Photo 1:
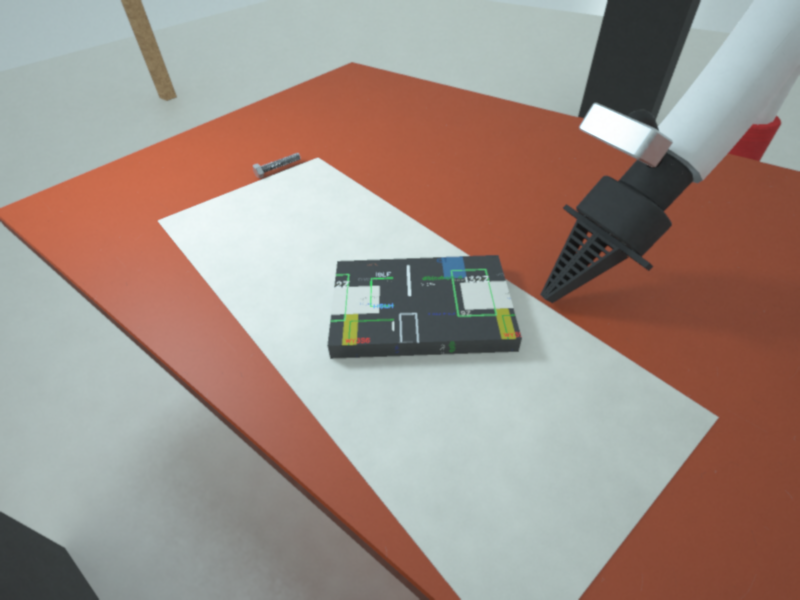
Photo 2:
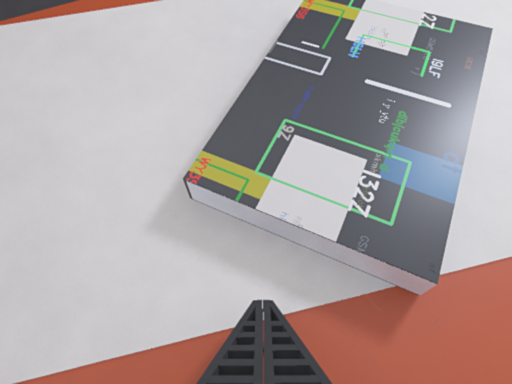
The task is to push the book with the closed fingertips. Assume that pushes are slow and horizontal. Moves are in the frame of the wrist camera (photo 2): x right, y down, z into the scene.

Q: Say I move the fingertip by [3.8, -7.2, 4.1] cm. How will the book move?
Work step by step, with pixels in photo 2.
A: The push goes from [263, 317] to [329, 162].
In photo 2, it goes mostly up.
The center of mass is at [354, 106].
The push's line passes through the center of mass.
Pushing up, through the center of mass, slides it with almost no turn.
Answer: It slides along with almost no turn.

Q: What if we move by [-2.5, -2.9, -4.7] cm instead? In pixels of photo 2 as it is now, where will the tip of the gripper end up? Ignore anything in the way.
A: [183, 276]
